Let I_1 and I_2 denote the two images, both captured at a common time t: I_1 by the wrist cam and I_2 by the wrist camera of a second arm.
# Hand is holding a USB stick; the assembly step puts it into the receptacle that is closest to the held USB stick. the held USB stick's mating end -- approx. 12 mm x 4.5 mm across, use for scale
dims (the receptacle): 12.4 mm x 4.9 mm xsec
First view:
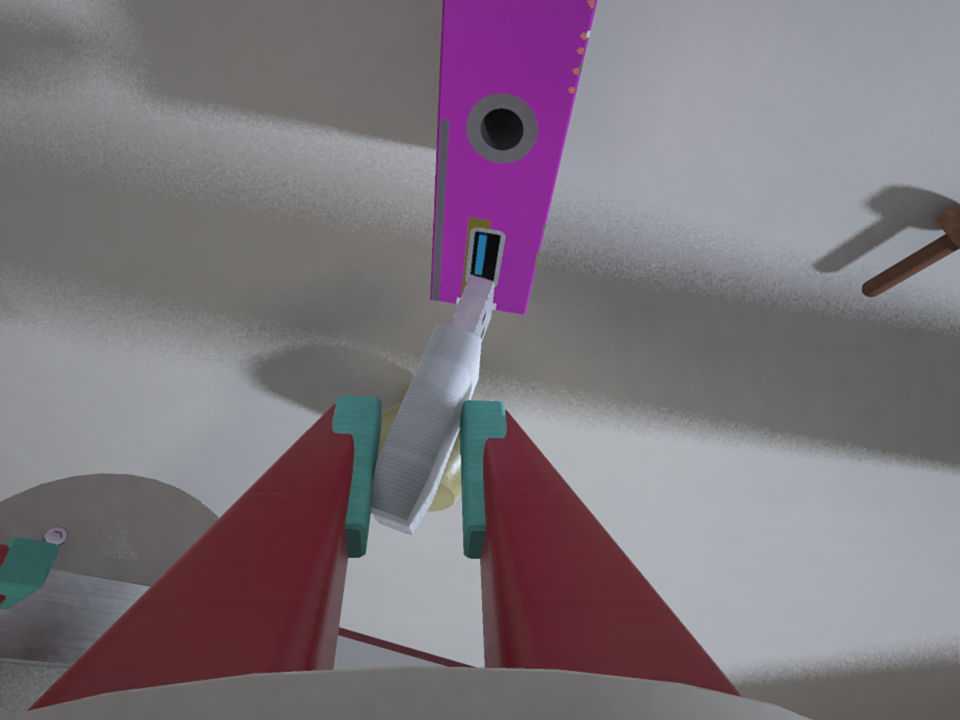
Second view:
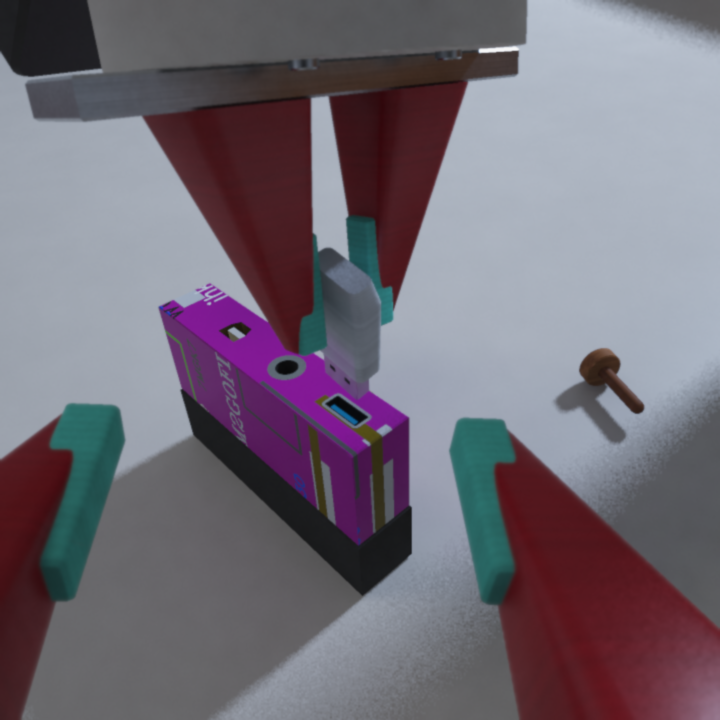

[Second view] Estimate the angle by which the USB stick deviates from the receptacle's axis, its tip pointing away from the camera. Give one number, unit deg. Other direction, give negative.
17

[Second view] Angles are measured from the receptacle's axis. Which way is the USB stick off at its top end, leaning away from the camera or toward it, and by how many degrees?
Toward the camera, 17°

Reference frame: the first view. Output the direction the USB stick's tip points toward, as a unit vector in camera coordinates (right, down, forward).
[0.32, -0.84, 0.44]

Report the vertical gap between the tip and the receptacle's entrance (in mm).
10.0 mm

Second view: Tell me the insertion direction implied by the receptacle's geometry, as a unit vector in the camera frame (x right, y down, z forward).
[0.05, 0.78, 0.63]

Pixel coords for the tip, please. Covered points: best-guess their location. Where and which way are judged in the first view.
[481, 296]

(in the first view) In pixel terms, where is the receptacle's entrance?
[484, 258]

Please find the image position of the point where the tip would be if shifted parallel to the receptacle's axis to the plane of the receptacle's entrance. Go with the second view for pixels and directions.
[349, 410]

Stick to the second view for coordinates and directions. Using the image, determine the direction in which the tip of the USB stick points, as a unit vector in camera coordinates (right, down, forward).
[0.01, 0.56, 0.83]

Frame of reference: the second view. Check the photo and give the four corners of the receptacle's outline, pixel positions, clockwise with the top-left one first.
[324, 403], [338, 395], [369, 417], [355, 426]

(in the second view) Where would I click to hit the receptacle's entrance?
[346, 410]

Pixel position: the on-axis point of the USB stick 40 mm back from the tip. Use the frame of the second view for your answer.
[340, 276]

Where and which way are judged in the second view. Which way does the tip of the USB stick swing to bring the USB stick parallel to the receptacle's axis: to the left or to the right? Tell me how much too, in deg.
0°

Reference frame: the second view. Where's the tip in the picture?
[347, 381]

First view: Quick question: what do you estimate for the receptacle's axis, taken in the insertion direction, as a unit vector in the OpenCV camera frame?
[0.12, -0.75, 0.65]

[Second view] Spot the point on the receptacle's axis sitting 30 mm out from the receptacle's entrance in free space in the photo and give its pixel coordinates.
[338, 317]

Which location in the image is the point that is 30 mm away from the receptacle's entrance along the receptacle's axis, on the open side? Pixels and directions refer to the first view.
[461, 379]

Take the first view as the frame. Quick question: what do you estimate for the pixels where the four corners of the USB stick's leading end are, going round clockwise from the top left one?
[470, 273], [495, 281], [491, 317], [469, 310]

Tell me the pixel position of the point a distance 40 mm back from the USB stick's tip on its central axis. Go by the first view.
[396, 508]

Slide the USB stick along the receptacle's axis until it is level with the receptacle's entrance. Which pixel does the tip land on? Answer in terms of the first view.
[487, 261]

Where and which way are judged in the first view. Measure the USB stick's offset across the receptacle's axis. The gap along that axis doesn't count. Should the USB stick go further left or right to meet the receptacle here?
left

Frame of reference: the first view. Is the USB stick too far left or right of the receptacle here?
right
